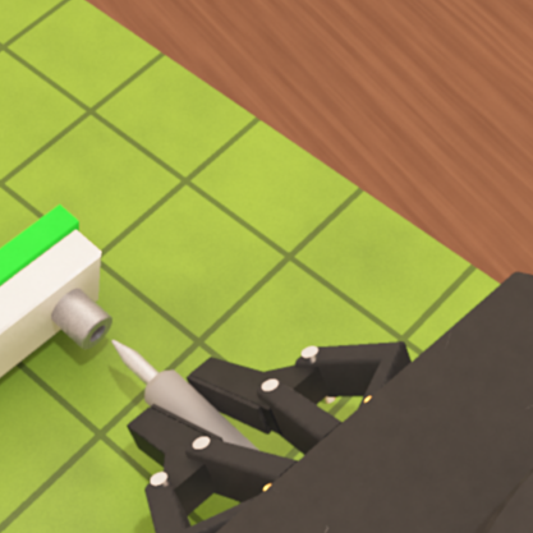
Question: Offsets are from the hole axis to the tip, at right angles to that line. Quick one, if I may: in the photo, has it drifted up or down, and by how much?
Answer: Up, 1 mm

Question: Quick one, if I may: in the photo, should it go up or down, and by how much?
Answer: Down, 1 mm

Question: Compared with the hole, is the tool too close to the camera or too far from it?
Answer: Too close
